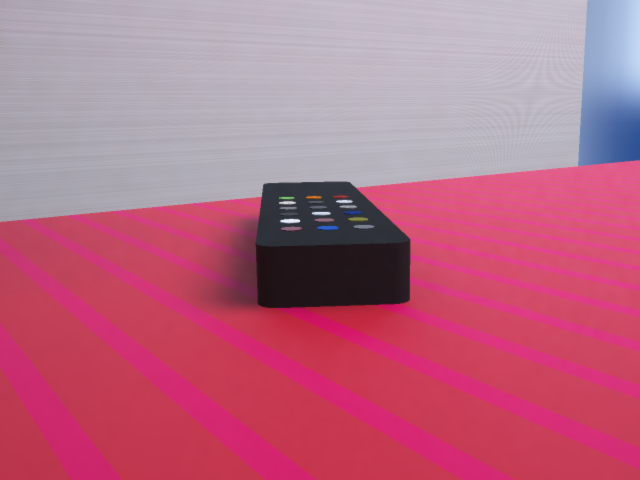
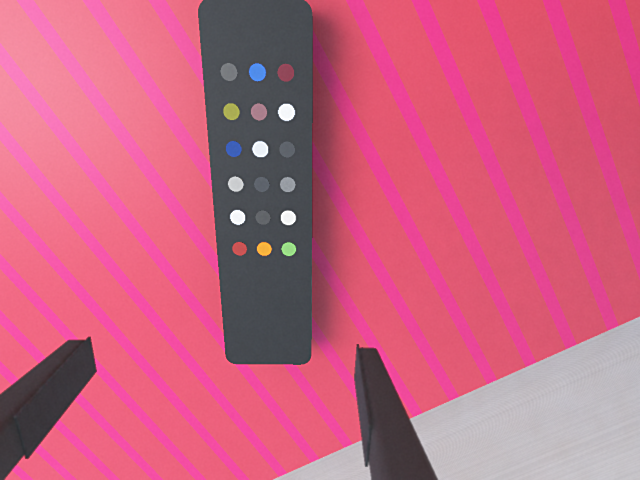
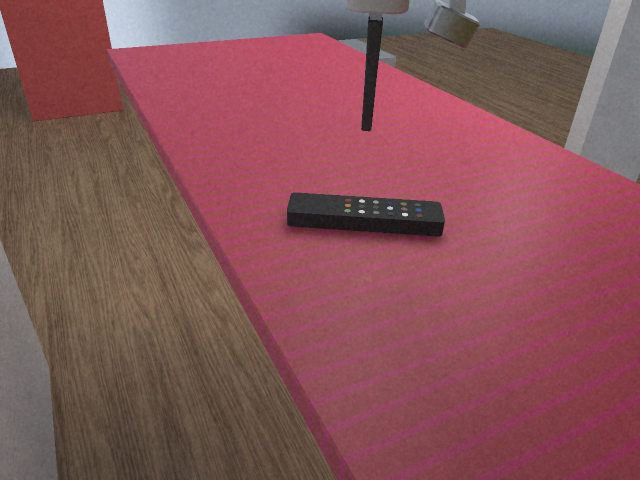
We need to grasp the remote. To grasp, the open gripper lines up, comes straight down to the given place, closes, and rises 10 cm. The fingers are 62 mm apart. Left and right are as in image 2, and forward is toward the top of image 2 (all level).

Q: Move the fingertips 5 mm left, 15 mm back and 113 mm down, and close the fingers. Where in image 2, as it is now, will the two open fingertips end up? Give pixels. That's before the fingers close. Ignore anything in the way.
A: (202, 245) and (324, 249)

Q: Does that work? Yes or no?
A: Yes

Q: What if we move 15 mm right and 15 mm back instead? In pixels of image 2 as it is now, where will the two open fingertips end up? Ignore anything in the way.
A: (165, 404) and (413, 410)

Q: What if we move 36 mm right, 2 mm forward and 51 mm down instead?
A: (270, 263) and (446, 269)
